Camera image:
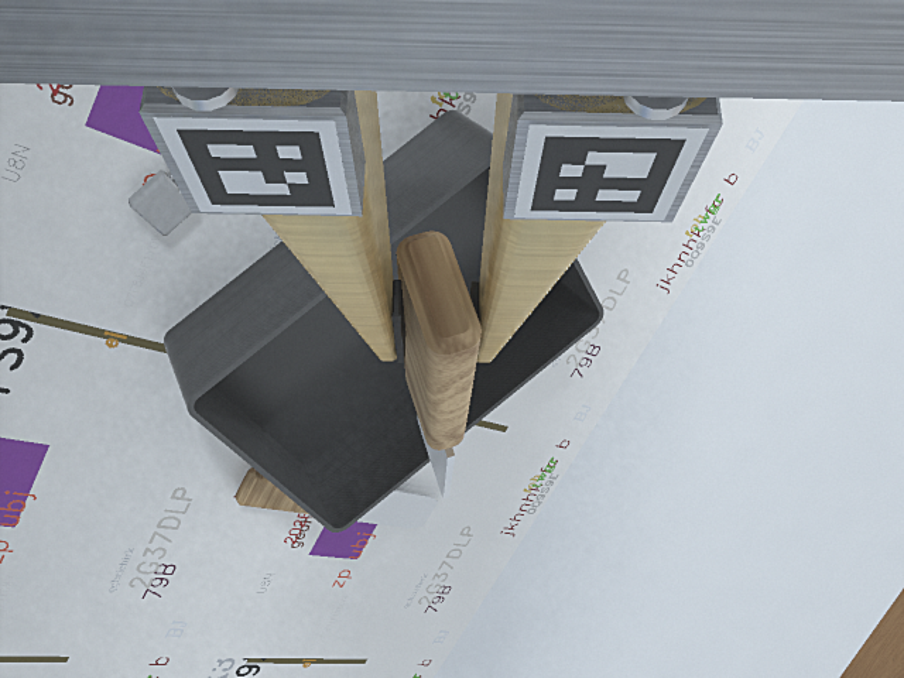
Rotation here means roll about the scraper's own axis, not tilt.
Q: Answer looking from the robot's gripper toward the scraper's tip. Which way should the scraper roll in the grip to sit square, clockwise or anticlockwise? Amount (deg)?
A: 19° clockwise
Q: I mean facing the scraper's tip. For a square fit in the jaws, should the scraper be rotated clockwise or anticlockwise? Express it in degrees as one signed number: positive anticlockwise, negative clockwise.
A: +19
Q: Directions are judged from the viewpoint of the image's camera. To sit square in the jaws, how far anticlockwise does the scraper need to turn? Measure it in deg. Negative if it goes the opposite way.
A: -19
